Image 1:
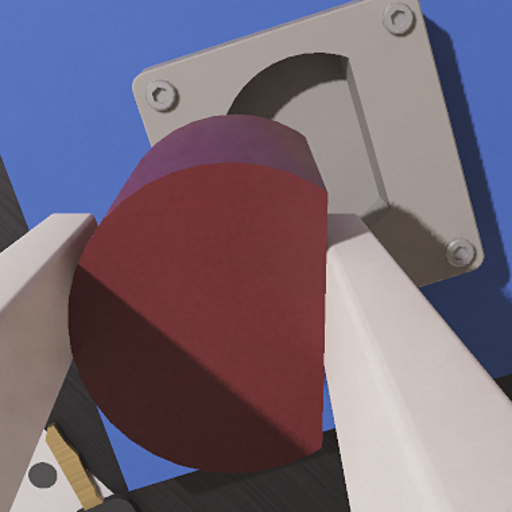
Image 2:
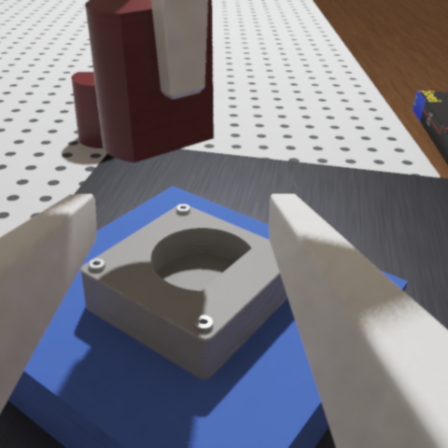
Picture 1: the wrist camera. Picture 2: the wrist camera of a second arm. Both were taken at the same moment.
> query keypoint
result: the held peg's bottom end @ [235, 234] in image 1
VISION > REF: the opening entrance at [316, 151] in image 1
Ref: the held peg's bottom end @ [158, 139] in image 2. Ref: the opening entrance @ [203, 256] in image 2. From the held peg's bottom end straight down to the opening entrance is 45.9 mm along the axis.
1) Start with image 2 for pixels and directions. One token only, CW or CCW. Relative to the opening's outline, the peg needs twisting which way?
CCW
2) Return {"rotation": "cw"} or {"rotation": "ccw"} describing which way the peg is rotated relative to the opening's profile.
{"rotation": "cw"}
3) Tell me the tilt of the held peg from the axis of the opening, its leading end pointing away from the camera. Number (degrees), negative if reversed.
-2
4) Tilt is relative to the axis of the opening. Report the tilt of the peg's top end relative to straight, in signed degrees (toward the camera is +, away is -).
-2°
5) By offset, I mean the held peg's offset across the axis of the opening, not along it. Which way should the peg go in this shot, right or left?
It should go right.
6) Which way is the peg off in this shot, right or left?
It's off to the left.
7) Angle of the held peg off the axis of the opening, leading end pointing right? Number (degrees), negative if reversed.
+2
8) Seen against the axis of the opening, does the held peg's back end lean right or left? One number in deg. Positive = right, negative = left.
-2
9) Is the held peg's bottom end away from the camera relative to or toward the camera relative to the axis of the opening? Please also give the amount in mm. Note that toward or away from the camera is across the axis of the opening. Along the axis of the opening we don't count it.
11.7 mm away
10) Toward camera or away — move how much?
11.7 mm toward the camera.
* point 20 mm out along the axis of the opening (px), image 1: [327, 165]
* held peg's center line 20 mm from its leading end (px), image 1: [234, 264]
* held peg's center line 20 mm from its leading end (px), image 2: [155, 87]
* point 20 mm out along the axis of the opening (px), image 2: [204, 215]
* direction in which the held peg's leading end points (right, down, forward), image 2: [0.02, 0.85, 0.53]
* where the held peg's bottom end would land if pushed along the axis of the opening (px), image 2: [161, 240]
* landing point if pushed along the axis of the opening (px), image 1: [228, 188]
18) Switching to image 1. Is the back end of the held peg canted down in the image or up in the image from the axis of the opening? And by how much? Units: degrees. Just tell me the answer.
1° down
